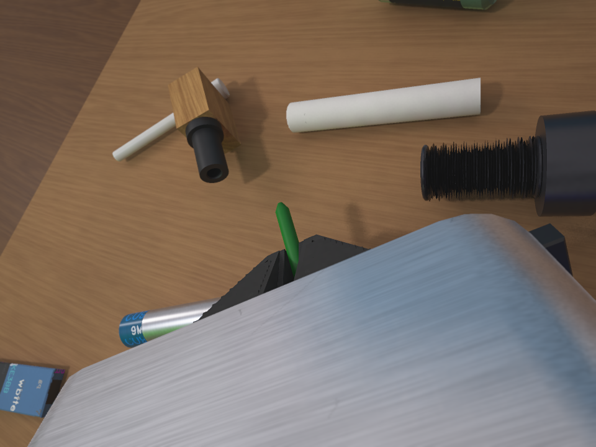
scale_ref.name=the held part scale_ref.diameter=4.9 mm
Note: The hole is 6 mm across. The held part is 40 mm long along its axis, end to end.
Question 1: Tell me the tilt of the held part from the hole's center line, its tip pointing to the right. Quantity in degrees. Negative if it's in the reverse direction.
+1.3

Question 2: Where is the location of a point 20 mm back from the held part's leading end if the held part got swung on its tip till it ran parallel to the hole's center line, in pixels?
[296, 252]

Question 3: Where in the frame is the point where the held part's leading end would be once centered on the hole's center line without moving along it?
[231, 244]

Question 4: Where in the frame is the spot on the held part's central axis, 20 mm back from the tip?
[295, 255]

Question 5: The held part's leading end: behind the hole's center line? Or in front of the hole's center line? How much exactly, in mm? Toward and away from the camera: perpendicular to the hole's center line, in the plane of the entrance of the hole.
in front, 19 mm

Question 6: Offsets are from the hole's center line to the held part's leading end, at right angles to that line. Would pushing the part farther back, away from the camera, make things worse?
No

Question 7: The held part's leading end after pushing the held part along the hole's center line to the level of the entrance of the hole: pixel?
[256, 130]

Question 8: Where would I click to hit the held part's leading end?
[280, 203]

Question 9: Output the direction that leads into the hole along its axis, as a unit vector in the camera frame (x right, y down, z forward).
[-0.29, -0.83, 0.48]

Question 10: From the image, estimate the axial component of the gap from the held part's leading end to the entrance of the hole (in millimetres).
35 mm

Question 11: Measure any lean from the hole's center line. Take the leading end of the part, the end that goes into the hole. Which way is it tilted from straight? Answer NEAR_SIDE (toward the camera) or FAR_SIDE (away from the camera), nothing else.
NEAR_SIDE

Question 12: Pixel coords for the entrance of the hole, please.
[214, 173]

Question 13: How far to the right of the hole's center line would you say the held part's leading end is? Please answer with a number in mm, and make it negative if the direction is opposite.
+21

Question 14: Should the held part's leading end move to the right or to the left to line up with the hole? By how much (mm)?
left, 21 mm
